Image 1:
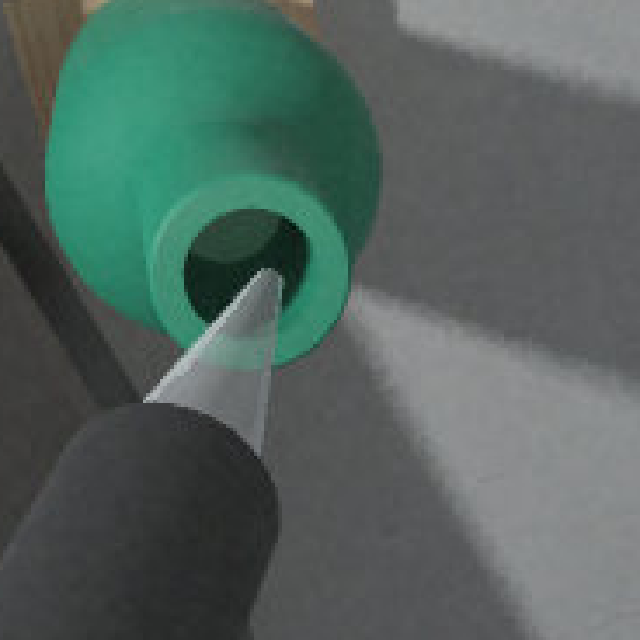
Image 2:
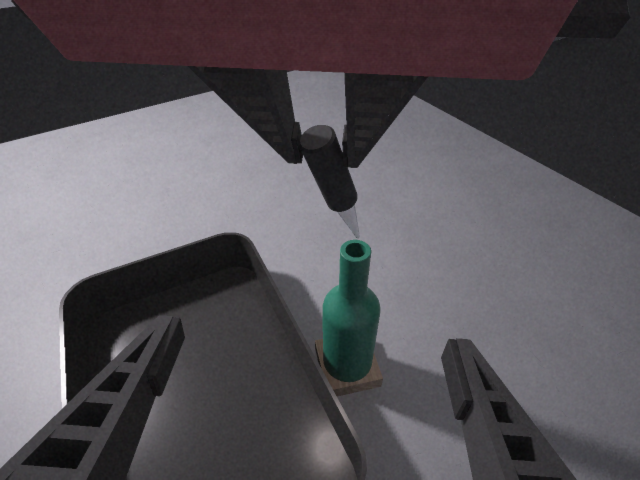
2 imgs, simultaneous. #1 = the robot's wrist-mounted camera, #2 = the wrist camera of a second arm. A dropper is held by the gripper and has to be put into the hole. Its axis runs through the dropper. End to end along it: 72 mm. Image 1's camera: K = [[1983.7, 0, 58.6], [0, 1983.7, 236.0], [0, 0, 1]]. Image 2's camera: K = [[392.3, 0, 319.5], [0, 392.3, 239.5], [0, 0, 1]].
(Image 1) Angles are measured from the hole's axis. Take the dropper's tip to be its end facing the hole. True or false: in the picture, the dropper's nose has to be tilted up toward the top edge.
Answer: False
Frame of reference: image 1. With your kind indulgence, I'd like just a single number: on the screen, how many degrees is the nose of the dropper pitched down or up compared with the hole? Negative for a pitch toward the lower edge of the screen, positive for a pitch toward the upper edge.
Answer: +14°
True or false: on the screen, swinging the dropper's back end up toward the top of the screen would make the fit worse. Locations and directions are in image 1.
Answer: False
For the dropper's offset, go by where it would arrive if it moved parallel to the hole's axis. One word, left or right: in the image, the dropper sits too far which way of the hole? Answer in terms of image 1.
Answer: right
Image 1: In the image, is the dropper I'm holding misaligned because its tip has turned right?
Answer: Yes
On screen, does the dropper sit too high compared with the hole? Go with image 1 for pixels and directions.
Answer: Yes
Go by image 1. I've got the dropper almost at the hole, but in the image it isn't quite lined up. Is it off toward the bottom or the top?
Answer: top
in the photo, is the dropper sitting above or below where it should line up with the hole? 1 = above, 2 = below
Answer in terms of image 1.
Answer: 1
